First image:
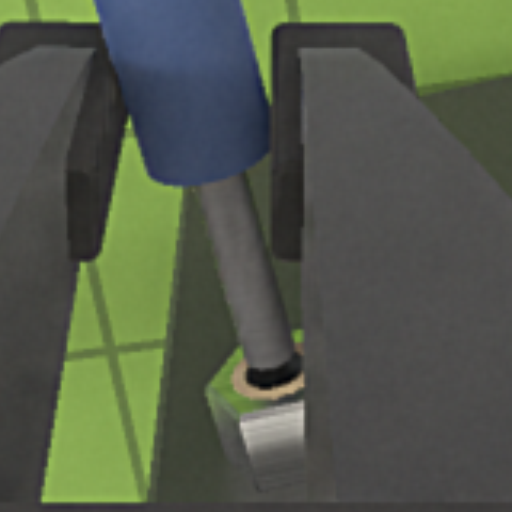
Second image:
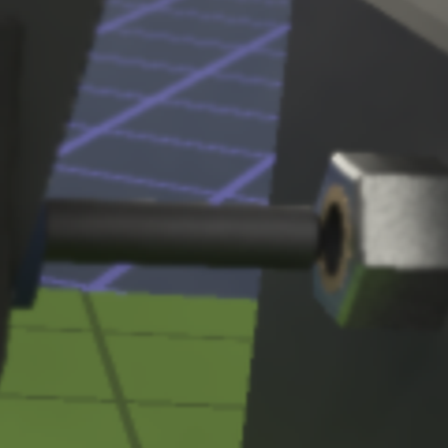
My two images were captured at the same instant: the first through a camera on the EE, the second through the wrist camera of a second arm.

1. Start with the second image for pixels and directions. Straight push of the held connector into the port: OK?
Yes. It's lined up and straight, so push it straight in.
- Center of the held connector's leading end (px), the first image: [272, 358]
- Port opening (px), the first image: [275, 369]
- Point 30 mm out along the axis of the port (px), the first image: [172, 12]
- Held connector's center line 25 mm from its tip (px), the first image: [186, 62]
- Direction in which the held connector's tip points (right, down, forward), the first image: [0.24, 0.92, 0.32]
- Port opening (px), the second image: [333, 239]
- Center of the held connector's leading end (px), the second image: [317, 238]
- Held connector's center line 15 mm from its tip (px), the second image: [79, 231]
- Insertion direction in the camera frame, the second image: [0.98, 0.02, 0.19]
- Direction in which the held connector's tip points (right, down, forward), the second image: [0.98, 0.01, 0.19]
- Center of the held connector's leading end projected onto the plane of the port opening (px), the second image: [333, 239]
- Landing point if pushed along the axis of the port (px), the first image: [275, 369]
